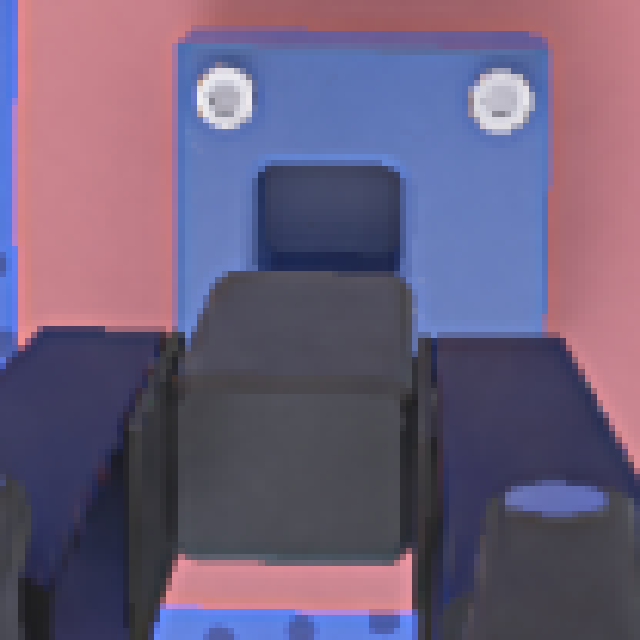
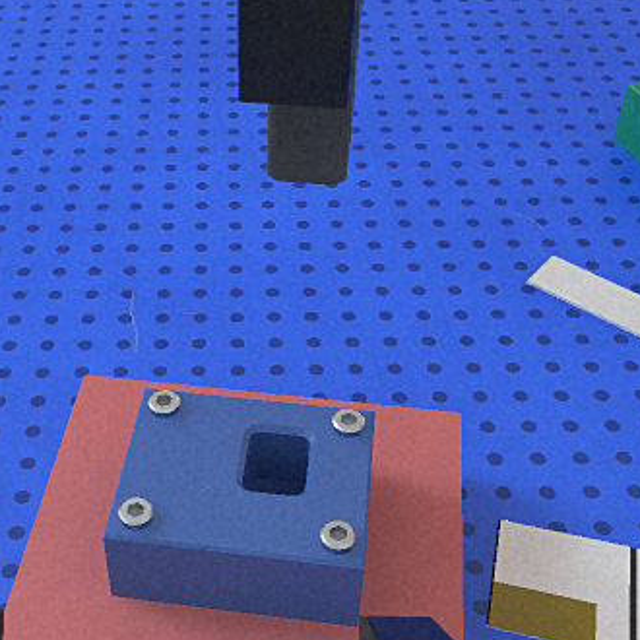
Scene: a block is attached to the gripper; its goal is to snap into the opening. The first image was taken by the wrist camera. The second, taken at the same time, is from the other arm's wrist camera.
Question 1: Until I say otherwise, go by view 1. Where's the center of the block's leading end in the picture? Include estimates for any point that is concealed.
(312, 348)
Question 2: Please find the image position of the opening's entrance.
(328, 223)
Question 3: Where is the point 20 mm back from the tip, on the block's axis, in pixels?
(299, 416)
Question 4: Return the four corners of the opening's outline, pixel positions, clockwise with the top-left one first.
(255, 163), (403, 166), (401, 283), (253, 280)
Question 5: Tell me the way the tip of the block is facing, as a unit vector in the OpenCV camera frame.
[0.02, 0.03, 1.00]
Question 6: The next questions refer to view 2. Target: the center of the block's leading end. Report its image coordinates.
(309, 158)
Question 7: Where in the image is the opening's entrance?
(276, 459)
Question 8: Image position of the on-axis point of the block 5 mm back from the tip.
(310, 131)
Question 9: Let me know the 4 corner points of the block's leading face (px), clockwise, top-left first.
(281, 132), (345, 137), (339, 185), (271, 180)
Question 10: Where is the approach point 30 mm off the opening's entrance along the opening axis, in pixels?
(280, 355)
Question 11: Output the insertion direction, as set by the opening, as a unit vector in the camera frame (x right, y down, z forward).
[0.02, 0.73, 0.69]
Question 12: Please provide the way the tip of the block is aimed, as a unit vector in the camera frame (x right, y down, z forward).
[0.02, 0.73, 0.69]
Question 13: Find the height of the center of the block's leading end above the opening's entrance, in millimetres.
75
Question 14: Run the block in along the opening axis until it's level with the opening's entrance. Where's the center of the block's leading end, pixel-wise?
(294, 466)
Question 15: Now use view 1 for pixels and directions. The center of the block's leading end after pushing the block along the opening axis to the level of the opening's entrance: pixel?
(341, 190)
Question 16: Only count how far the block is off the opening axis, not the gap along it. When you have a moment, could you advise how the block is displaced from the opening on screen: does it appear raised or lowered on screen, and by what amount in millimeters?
Raised, 4 mm
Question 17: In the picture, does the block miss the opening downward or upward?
It misses upward in the picture.
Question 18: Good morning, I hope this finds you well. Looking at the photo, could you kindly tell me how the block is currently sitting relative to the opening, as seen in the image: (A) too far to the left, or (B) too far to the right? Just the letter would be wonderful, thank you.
B
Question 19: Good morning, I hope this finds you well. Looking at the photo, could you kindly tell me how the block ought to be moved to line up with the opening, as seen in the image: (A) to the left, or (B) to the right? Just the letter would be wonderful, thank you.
A
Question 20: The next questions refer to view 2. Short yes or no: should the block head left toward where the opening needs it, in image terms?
Yes
